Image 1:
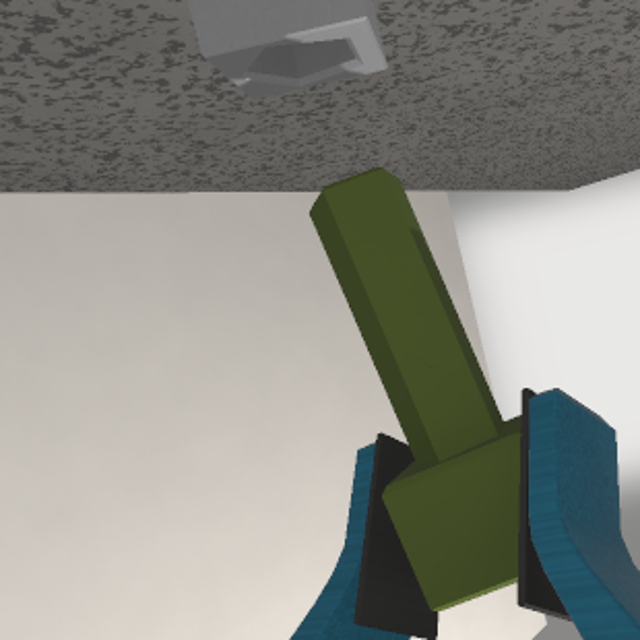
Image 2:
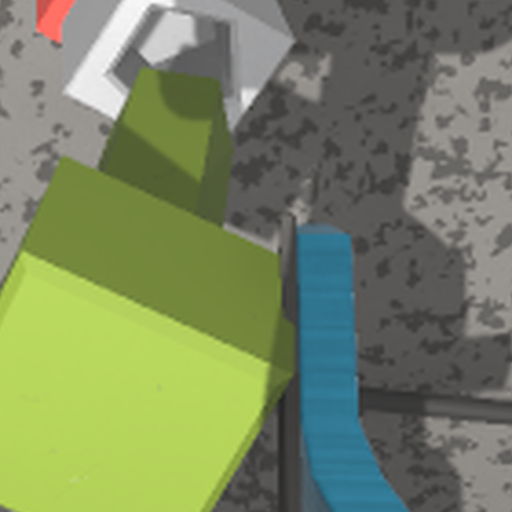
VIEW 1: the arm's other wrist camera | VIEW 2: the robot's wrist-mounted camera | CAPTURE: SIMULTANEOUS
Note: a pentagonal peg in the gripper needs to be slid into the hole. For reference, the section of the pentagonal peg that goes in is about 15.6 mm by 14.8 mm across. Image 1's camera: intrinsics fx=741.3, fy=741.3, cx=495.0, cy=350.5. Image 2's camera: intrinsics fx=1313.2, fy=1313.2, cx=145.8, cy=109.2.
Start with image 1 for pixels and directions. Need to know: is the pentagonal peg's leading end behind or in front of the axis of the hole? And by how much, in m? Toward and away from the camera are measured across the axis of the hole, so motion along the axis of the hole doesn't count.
In front, 0.0005 m
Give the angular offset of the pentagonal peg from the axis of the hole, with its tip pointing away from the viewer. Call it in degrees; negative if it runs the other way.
5
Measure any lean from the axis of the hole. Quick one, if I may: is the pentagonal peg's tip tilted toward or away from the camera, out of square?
Away
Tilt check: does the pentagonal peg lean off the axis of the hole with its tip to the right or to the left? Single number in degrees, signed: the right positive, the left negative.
-10
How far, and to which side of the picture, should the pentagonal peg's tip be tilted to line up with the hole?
10° to the right
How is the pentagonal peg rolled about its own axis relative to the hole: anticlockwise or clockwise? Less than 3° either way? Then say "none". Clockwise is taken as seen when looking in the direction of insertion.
Anticlockwise
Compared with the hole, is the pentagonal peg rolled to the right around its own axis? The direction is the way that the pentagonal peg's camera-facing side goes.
No
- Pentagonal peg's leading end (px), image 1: [352, 187]
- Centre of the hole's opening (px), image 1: [304, 64]
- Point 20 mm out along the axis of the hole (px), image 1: [335, 190]
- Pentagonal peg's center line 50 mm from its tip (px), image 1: [477, 478]
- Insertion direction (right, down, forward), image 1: [-0.22, -0.97, -0.07]
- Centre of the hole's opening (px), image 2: [178, 68]
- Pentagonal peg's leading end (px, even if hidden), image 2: [174, 120]
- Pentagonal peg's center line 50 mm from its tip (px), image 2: [120, 334]
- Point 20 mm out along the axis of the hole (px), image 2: [193, 130]
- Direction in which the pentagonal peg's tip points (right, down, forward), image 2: [0.11, -0.37, 0.92]
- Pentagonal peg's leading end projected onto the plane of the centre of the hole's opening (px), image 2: [161, 59]
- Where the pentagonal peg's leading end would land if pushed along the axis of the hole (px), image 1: [321, 59]
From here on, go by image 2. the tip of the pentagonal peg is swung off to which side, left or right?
right
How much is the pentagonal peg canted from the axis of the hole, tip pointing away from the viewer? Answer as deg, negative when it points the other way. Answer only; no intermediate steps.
5
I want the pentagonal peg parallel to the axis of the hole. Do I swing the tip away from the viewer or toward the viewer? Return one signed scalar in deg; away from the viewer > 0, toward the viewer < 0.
-5
